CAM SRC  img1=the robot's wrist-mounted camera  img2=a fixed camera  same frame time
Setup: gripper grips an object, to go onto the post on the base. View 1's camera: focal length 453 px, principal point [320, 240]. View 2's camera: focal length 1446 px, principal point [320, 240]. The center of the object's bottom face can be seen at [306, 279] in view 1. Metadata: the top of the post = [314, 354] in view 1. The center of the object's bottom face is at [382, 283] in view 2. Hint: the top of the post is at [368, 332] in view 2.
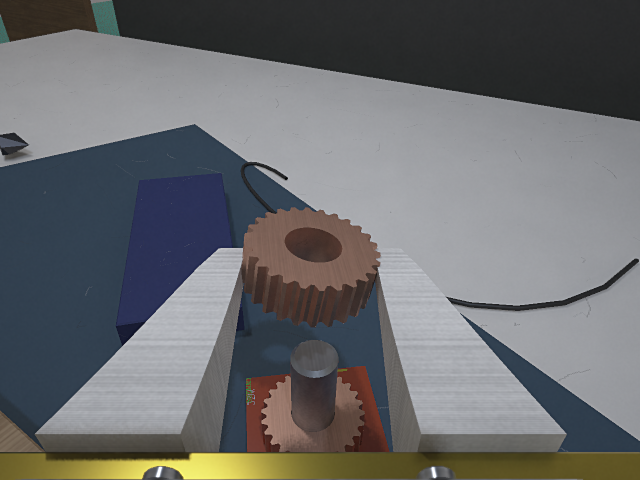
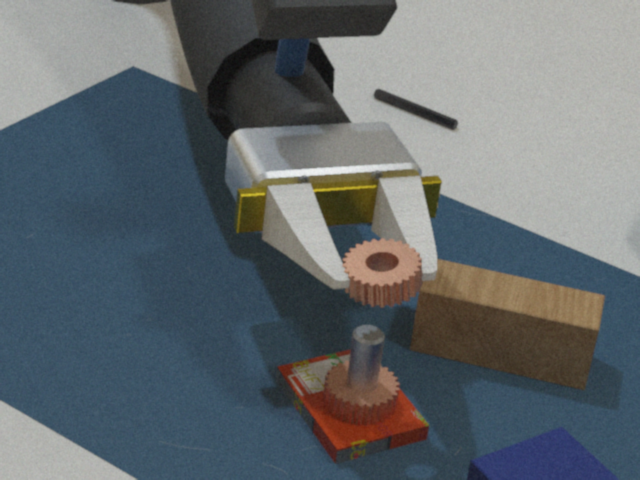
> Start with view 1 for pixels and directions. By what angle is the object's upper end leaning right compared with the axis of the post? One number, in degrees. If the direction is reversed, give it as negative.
9
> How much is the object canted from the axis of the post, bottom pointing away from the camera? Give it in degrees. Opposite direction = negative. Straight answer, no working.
0
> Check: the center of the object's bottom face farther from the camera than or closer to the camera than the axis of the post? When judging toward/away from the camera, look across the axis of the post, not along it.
Farther
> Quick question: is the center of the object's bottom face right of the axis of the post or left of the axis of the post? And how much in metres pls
Left, 0.0025 m
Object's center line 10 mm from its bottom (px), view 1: [313, 247]
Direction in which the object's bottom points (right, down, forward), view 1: [-0.17, 0.81, 0.57]
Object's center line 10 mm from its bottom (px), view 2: [382, 263]
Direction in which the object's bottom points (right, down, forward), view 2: [0.05, 0.81, 0.58]
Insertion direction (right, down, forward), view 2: [-0.09, 0.84, 0.54]
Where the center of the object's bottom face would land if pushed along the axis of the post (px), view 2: [375, 334]
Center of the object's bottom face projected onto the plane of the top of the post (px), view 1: [305, 350]
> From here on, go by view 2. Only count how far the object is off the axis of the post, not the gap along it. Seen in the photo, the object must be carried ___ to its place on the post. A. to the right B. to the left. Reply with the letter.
B
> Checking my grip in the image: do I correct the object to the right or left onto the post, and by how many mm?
Left, 2.9 mm
